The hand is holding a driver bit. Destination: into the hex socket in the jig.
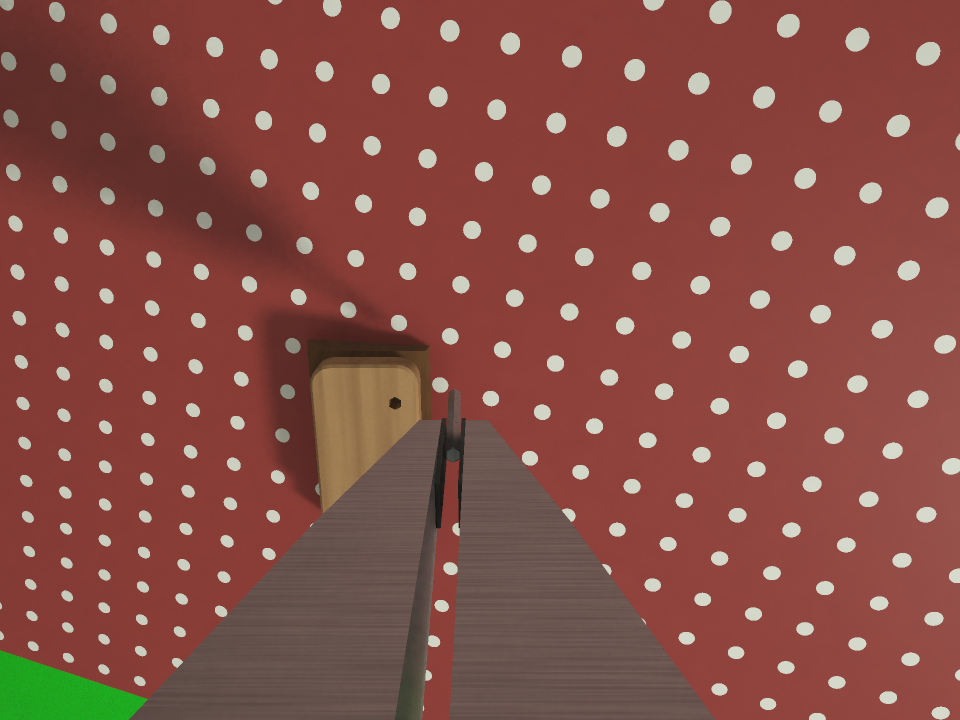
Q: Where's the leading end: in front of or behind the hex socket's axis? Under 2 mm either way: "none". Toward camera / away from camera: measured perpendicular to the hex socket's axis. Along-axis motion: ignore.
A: In front
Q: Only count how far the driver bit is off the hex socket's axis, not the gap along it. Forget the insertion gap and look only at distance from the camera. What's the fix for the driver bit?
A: Move it away from the camera.
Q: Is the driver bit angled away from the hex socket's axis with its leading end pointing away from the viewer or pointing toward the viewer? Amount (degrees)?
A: 2° away
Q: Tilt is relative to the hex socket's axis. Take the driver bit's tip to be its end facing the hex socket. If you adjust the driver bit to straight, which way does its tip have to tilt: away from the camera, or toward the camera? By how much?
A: Toward the camera, 2 degrees
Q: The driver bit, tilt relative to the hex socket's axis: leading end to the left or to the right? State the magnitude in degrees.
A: 1° left
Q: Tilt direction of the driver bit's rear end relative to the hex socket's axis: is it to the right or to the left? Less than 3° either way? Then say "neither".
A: neither
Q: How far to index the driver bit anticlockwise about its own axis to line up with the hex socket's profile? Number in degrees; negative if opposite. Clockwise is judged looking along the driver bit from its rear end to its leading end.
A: 0
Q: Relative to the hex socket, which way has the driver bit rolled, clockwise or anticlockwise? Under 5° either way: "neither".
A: neither
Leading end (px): (454, 394)
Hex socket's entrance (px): (395, 403)
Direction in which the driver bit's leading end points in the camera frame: [-0.03, -0.28, 0.96]
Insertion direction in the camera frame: [-0.01, -0.32, 0.95]
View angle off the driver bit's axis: 19°
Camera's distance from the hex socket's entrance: 18.9 cm
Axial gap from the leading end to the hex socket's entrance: 10.6 mm
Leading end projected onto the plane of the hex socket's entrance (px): (455, 381)
